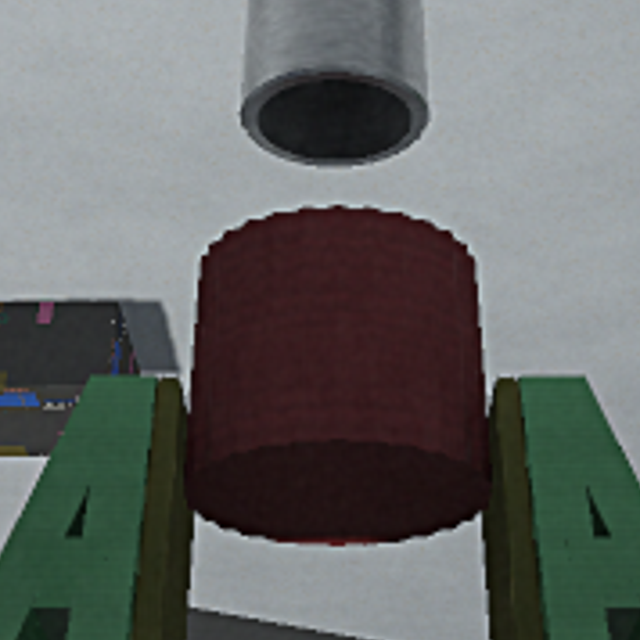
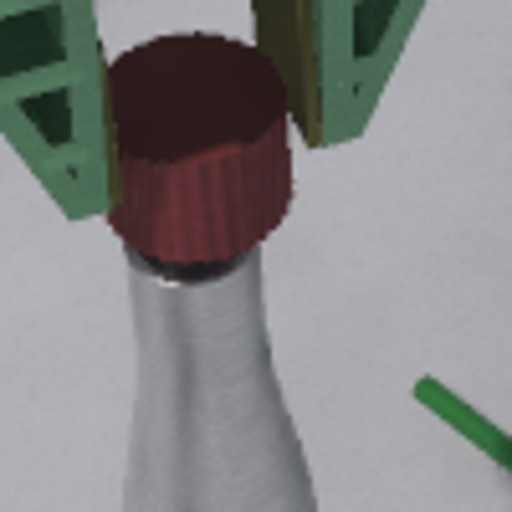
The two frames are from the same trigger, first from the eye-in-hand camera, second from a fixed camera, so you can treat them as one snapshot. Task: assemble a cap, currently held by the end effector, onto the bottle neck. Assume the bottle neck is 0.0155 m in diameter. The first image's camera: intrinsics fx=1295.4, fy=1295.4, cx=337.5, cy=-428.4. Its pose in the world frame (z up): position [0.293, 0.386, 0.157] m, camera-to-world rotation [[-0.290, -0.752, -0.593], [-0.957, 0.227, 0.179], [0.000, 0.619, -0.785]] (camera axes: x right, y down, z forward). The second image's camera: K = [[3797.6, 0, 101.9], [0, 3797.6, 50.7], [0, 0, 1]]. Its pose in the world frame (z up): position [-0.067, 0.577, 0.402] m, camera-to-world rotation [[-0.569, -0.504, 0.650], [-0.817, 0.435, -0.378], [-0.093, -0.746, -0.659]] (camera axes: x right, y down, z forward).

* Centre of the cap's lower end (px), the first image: (337, 272)
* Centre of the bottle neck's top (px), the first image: (334, 121)
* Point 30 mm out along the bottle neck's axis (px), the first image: (333, 572)
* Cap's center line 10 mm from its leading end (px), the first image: (337, 418)
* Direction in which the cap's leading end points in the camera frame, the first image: [0.00, -0.62, 0.79]
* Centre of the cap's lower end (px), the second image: (197, 195)
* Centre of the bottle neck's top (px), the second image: (190, 236)
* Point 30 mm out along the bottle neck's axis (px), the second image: (168, 38)
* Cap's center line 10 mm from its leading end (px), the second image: (190, 129)
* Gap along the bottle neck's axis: 10.0 mm
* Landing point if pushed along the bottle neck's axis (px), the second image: (204, 259)
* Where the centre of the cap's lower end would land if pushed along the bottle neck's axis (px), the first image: (337, 147)
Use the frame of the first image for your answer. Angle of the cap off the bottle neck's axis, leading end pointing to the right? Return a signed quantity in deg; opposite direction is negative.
0.0
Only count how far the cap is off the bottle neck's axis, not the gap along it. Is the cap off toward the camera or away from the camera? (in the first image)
away from the camera
